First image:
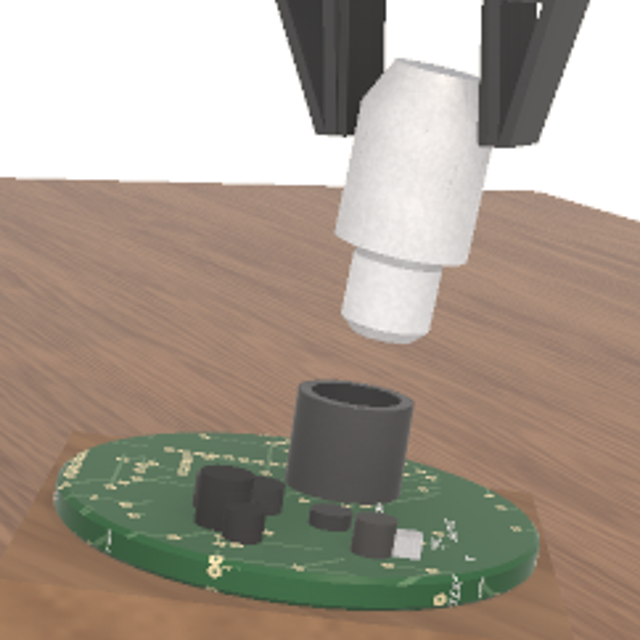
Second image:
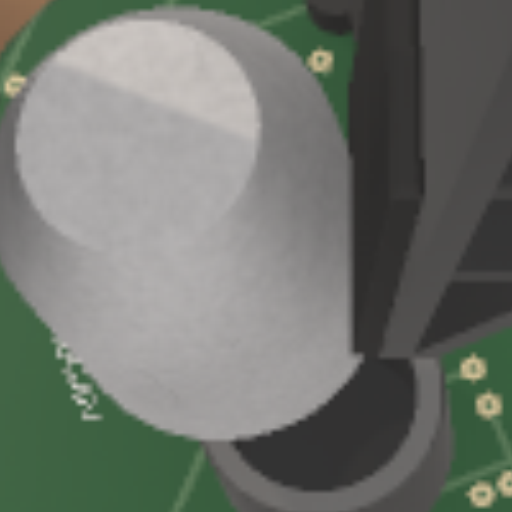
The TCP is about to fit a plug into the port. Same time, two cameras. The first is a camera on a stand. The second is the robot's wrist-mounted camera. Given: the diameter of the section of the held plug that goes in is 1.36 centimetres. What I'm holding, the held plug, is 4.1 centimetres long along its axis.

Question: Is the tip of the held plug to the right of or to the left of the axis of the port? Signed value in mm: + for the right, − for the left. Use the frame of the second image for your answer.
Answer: -3
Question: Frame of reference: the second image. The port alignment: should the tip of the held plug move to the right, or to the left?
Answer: Right
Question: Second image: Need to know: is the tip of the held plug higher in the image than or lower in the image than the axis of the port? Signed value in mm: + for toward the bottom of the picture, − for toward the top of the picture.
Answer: -1
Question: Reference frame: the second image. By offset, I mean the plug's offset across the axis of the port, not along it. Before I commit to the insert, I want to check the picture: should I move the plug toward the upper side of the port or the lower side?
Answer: Move it toward the lower side in the picture.
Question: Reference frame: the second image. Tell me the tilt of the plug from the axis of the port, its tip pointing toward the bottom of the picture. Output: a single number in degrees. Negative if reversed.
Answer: 0
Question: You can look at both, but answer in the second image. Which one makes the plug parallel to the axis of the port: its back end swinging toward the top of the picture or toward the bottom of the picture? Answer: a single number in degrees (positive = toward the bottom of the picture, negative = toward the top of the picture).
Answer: 0
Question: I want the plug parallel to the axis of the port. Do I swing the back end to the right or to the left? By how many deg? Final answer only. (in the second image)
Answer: 3° right
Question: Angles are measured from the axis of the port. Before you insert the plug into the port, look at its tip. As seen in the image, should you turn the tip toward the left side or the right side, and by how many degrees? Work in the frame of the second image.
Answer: The left side, 3 degrees
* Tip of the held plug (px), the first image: (382, 334)
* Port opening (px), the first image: (356, 395)
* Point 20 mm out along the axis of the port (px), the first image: (375, 269)
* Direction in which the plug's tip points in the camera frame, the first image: [-0.24, 0.94, 0.24]
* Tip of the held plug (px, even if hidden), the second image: (260, 340)
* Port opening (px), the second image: (318, 394)
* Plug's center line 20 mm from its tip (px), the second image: (207, 253)
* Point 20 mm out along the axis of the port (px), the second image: (293, 319)
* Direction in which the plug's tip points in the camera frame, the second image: [0.18, 0.27, 0.95]
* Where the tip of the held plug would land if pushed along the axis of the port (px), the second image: (275, 379)
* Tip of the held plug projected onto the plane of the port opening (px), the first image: (372, 400)
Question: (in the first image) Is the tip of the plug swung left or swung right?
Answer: It's swung left.
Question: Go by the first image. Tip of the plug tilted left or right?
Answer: Left
